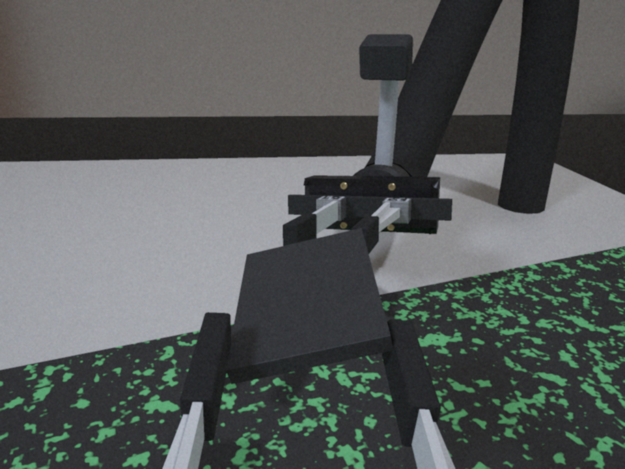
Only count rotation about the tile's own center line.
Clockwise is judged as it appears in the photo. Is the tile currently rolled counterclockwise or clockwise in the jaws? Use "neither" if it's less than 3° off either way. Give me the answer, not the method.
counterclockwise
